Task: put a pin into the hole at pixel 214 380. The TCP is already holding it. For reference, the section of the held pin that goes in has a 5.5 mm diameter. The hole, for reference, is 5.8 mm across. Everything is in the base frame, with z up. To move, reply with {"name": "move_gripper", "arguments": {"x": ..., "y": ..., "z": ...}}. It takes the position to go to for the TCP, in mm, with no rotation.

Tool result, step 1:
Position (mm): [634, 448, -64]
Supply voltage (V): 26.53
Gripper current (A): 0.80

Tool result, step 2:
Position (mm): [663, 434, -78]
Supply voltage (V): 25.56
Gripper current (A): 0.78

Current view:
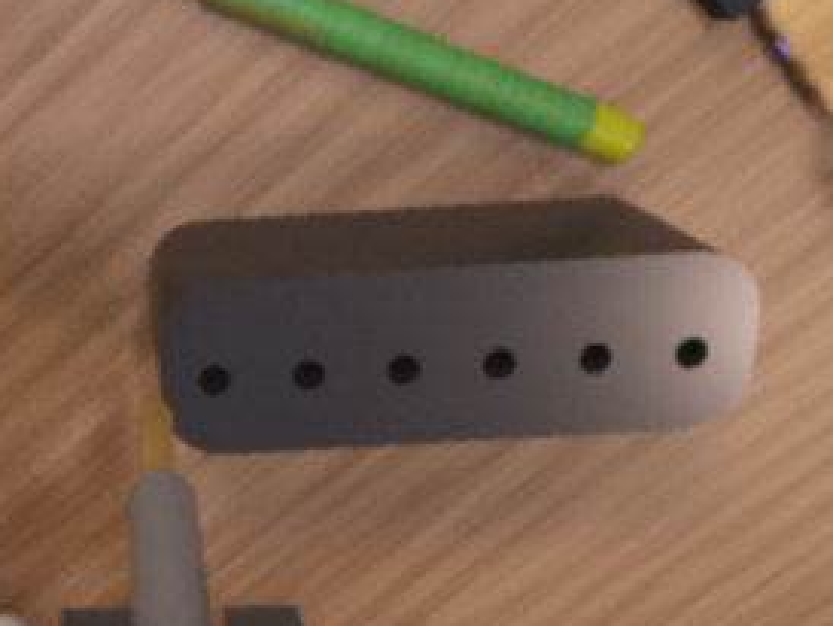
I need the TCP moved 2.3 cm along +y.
{"name": "move_gripper", "arguments": {"x": 663, "y": 457, "z": -78}}
